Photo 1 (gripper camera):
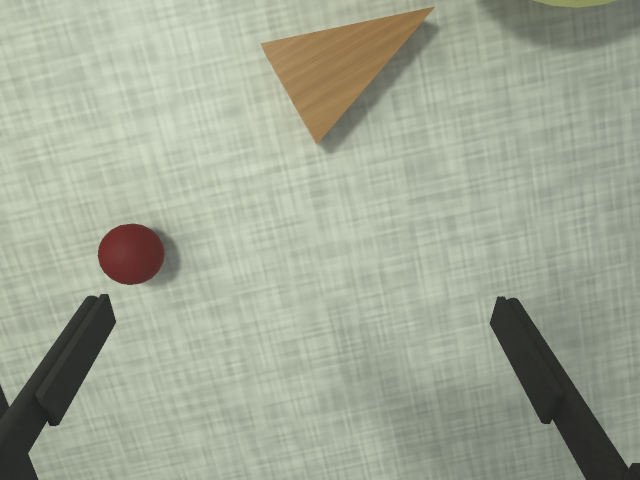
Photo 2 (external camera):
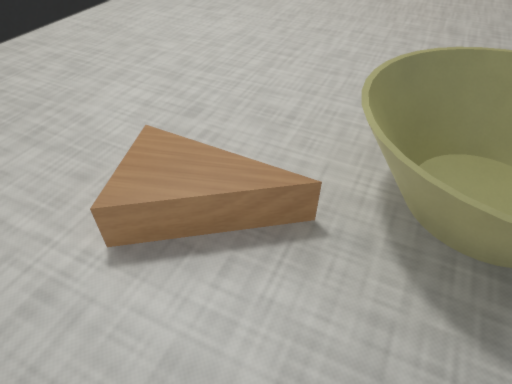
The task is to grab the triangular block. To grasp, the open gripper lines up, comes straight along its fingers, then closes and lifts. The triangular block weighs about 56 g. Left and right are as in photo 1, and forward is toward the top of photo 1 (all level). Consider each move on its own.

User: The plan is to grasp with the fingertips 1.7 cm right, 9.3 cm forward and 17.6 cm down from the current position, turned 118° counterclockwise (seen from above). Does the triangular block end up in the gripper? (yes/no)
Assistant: yes

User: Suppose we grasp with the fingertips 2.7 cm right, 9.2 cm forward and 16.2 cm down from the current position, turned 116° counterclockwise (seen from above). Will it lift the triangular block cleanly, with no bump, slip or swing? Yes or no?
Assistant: No

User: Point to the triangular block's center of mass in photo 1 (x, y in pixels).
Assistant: (335, 70)

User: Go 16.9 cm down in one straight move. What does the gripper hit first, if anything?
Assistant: Nothing

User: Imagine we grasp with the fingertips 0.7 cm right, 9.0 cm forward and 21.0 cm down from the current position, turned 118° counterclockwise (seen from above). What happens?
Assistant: A finger hits the table on the way in.

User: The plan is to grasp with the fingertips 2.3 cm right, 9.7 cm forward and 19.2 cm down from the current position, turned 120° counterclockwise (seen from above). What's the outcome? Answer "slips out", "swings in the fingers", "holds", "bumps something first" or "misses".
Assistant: holds
